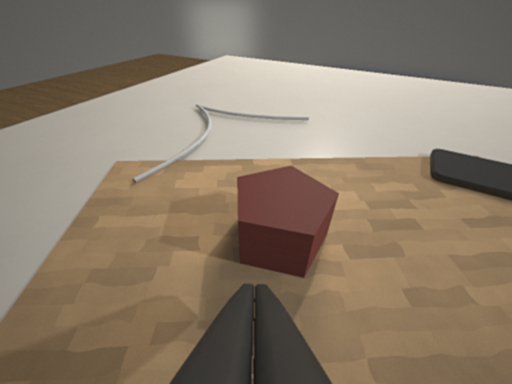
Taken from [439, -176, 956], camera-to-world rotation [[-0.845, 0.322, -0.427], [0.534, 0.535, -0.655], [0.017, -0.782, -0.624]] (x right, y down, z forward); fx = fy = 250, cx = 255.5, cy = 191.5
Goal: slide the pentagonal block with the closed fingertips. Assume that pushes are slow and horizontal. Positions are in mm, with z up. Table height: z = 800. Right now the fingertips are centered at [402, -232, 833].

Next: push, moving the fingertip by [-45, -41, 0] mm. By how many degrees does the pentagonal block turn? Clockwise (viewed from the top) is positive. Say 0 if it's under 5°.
0
